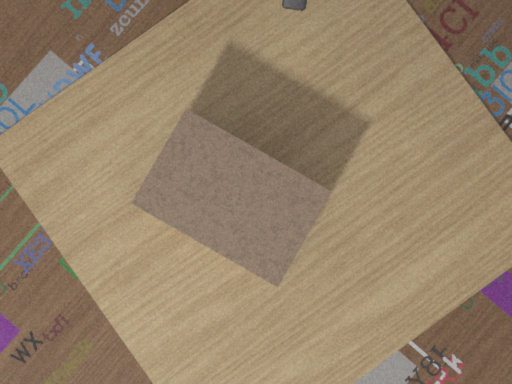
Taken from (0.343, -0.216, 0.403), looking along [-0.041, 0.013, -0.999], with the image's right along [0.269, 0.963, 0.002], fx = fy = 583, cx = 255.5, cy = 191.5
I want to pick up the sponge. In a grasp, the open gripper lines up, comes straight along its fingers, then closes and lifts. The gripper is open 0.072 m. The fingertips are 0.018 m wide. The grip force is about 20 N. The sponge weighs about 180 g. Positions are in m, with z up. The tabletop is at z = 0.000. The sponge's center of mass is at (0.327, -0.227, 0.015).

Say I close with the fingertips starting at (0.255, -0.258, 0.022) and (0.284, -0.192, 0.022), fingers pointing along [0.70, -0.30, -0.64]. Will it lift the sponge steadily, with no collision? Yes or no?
No
